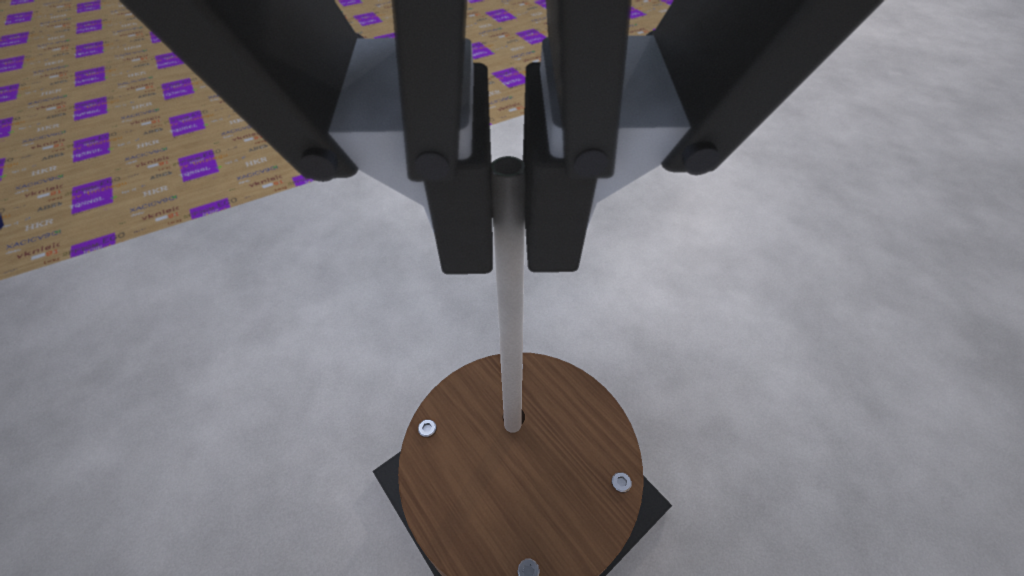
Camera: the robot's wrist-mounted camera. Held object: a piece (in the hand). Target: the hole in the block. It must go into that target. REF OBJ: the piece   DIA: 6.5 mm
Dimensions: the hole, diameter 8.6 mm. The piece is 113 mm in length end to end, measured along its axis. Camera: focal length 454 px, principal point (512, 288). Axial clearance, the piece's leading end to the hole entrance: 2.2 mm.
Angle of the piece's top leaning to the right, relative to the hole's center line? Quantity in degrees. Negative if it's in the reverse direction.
-1
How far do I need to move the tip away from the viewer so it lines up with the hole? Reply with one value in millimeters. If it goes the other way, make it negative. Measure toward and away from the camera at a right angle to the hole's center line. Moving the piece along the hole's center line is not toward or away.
+3.9
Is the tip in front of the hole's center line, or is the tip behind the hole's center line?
In front
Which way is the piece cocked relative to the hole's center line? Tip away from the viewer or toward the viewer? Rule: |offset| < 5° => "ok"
ok
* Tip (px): (512, 424)
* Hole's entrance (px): (513, 416)
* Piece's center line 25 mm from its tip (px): (512, 393)
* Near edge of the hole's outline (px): (513, 427)
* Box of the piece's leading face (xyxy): [504, 415, 521, 432]
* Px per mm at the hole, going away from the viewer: 2.5
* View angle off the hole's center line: 24°
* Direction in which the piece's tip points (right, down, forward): [0.01, 0.64, 0.77]
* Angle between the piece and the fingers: 5°
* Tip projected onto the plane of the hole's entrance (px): (512, 426)
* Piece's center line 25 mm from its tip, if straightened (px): (513, 393)
